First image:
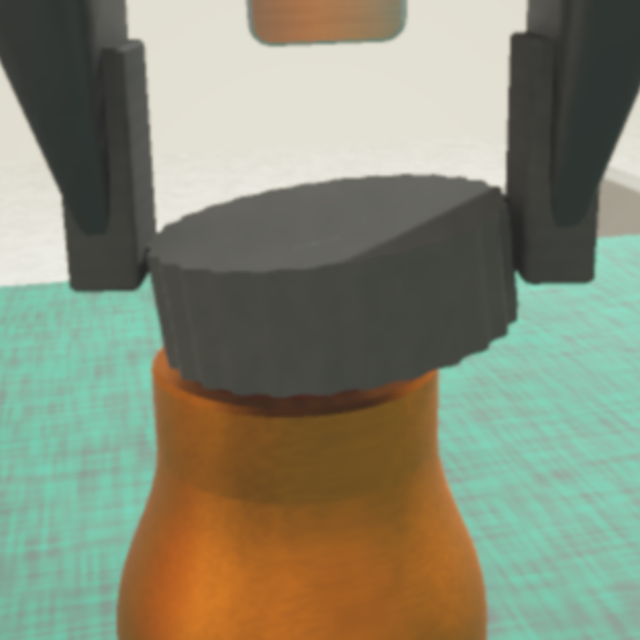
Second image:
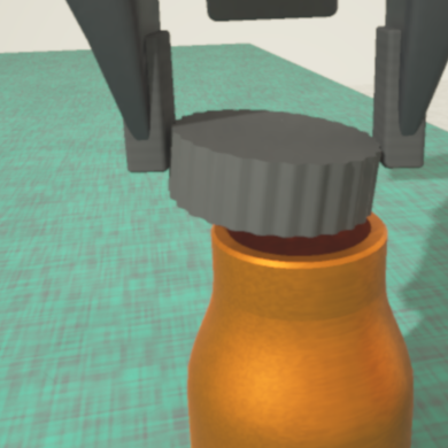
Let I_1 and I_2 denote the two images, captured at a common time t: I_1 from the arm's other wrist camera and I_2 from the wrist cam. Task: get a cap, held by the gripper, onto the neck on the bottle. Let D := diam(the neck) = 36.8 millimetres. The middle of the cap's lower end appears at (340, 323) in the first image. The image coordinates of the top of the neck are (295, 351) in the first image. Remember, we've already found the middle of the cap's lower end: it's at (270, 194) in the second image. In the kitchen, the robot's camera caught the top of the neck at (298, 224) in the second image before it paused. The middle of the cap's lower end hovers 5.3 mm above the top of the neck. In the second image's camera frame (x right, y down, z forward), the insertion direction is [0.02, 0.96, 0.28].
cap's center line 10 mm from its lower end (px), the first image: (329, 245)
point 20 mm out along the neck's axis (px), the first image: (291, 199)
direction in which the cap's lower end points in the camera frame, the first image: [0.14, 0.95, 0.27]
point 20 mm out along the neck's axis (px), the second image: (297, 131)
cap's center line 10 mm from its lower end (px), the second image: (275, 149)
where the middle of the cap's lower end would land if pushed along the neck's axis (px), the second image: (270, 217)
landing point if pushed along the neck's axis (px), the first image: (340, 363)
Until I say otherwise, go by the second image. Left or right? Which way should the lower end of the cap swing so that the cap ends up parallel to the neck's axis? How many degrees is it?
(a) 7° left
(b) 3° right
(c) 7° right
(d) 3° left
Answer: c
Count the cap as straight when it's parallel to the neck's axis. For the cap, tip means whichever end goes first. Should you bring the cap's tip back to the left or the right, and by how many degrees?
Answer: The right, 7°
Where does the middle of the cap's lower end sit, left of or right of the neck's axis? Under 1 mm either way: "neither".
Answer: left
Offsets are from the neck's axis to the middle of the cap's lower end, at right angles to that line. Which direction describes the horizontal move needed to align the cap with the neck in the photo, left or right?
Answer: Right
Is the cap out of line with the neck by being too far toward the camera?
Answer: No
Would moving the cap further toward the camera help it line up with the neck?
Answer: Yes
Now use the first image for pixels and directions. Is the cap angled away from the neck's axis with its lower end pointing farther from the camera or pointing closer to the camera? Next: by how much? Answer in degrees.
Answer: 0°
